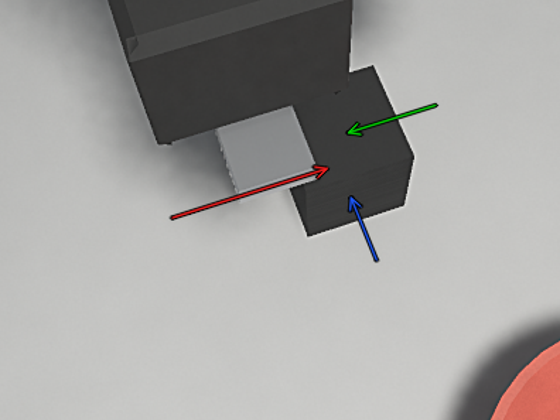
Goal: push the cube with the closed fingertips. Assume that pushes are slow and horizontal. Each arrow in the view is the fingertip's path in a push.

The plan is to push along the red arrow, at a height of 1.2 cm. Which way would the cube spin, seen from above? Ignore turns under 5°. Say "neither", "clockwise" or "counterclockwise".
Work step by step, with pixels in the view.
The push goes from (172, 217) to (326, 168).
In the view, it goes mostly right.
The center of mass is at (339, 153). Projected to the push's height, it's at (339, 164).
The push's line passes through the center of mass.
Pushing right, through the center of mass, slides it with almost no turn.
Answer: neither
